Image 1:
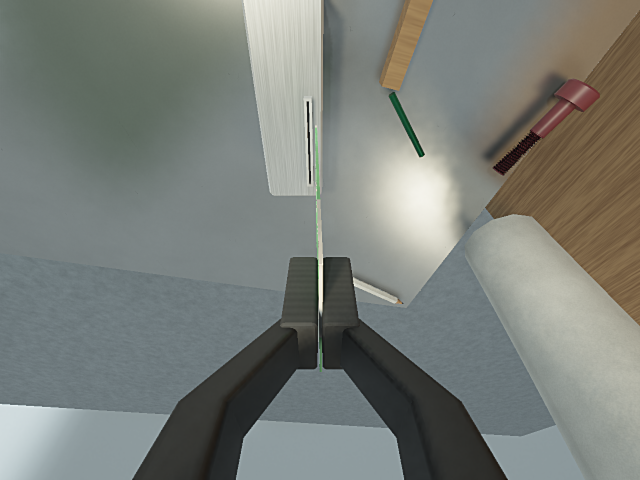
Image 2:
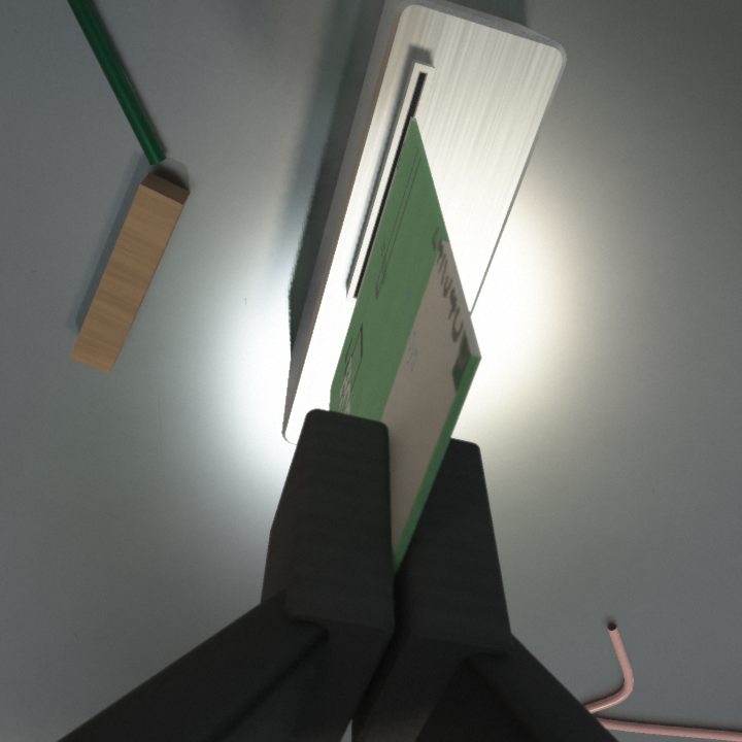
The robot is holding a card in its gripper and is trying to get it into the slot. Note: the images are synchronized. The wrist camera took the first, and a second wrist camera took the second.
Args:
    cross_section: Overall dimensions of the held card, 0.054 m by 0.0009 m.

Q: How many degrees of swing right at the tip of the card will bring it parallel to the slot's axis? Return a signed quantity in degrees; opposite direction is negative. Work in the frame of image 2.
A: -1.5
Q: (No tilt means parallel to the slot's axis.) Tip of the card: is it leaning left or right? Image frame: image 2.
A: Right.
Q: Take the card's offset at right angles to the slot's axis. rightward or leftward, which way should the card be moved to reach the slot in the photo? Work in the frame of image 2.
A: rightward
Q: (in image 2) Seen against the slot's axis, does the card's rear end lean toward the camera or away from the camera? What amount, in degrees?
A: away, 0.1°
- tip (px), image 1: (316, 179)
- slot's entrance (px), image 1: (309, 147)
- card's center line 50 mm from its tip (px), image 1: (318, 243)
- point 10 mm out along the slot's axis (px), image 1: (308, 154)
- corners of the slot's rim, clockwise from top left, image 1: (306, 103), (308, 103), (311, 183), (309, 183)
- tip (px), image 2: (369, 263)
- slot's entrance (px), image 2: (387, 192)
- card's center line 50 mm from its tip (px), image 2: (371, 405)
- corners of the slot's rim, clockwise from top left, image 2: (418, 76), (424, 78), (360, 295), (354, 293)
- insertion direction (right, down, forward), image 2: [-0.03, -0.48, 0.88]
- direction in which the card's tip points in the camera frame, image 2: [-0.01, -0.48, 0.88]
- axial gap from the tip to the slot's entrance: 44.2 mm
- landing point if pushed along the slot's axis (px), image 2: (363, 195)
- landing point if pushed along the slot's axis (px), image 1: (317, 144)
